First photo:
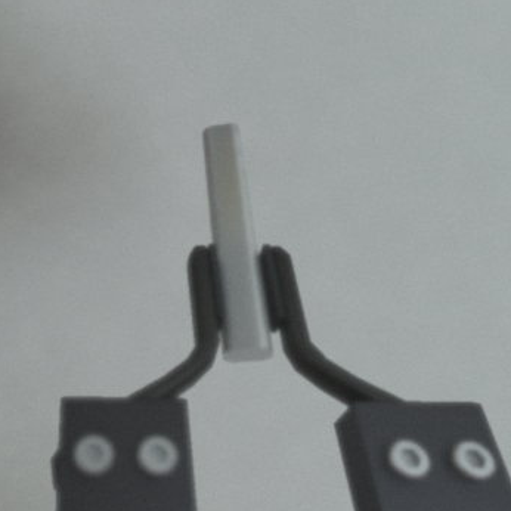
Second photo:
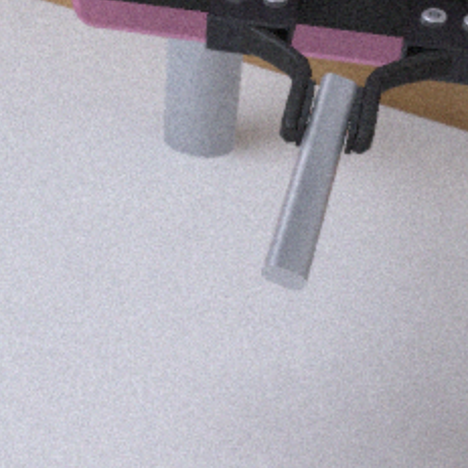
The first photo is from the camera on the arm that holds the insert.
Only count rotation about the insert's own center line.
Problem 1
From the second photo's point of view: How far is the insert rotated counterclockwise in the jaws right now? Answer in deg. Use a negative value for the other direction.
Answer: -13.8
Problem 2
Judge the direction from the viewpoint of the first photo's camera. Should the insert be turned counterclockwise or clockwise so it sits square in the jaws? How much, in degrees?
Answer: clockwise, 13.8 deg
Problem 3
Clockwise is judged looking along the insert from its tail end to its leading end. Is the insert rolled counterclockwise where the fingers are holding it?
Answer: yes
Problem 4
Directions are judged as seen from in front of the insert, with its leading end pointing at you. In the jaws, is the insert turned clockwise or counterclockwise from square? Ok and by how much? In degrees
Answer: clockwise, 13.8 deg
